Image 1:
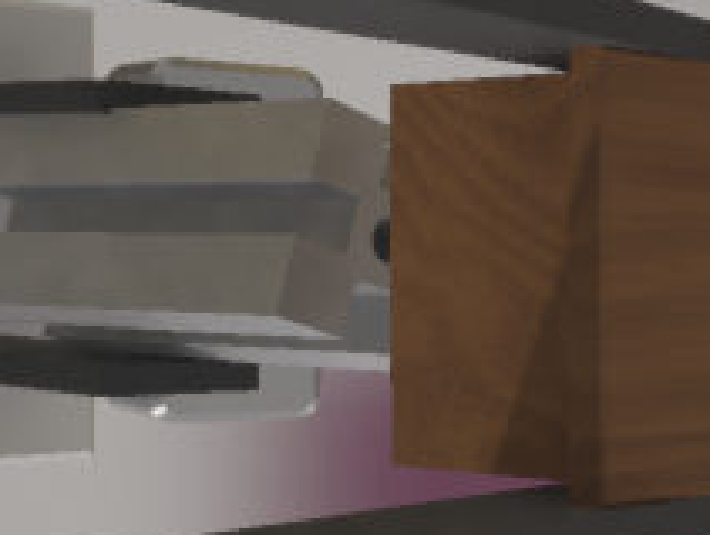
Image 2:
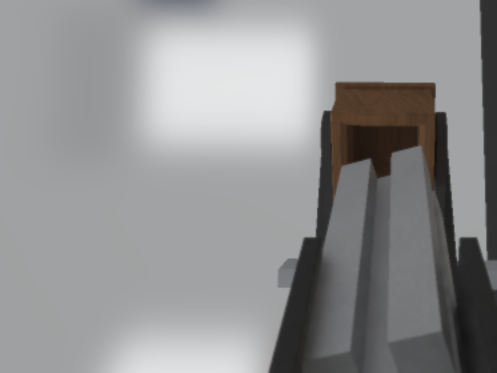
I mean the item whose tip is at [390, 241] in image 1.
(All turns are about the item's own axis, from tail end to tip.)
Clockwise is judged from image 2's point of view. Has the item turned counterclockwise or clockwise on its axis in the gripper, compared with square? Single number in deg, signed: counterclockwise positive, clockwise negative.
+17
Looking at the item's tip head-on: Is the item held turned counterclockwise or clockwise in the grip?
Clockwise
